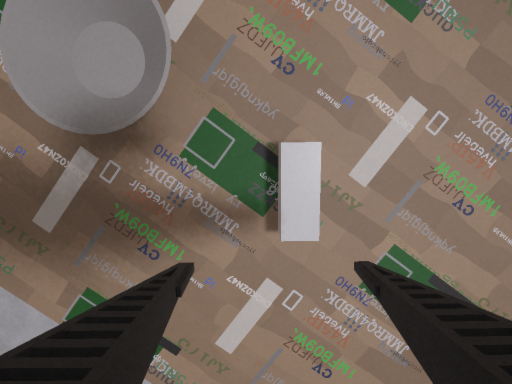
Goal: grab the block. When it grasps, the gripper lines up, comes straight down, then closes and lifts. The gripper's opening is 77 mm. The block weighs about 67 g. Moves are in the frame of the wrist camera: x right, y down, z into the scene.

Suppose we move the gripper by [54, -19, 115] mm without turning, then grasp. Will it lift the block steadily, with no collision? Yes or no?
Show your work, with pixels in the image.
Open fingertips: [284, 212] and [374, 211]
Their height above the table: 11 mm
Way in: a finger hits the block at [284, 215].
Answer: No

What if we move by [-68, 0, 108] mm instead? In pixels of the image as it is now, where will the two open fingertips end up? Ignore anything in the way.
[139, 235] and [231, 234]

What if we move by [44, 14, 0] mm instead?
[284, 294] and [443, 293]

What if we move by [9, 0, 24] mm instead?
[218, 256] and [355, 255]

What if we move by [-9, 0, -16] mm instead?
[164, 275] and [343, 274]
